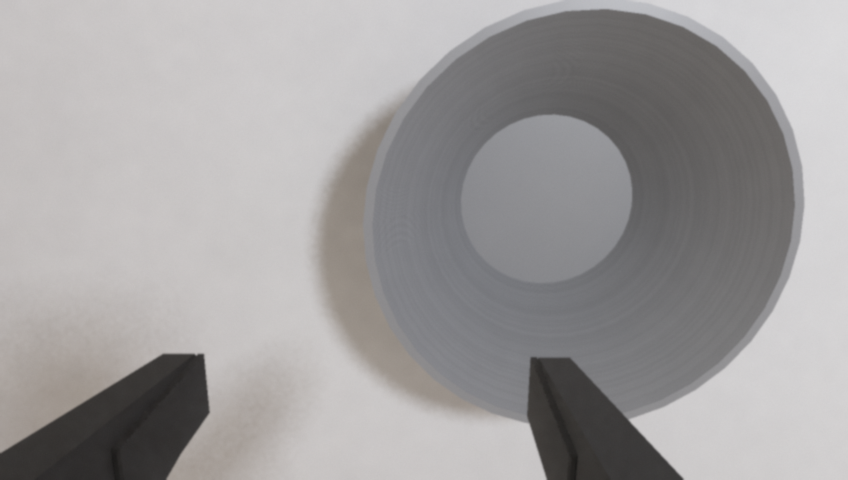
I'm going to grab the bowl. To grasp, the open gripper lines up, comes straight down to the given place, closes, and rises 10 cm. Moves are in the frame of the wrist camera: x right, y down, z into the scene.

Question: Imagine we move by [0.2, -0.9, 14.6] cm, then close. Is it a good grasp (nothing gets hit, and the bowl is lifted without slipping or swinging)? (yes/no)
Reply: no

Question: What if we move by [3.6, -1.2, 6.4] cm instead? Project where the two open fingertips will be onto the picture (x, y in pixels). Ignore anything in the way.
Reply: [421, 285] and [614, 287]

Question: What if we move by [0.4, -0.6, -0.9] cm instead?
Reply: [215, 355] and [567, 359]

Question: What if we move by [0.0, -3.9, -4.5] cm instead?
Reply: [19, 83] and [619, 88]

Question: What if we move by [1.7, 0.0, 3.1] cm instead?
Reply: [332, 348] and [576, 350]

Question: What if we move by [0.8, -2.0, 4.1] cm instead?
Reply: [303, 260] and [527, 262]

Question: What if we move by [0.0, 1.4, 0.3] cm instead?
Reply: [215, 458] and [524, 462]

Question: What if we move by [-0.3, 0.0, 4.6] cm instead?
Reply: [266, 336] and [482, 338]
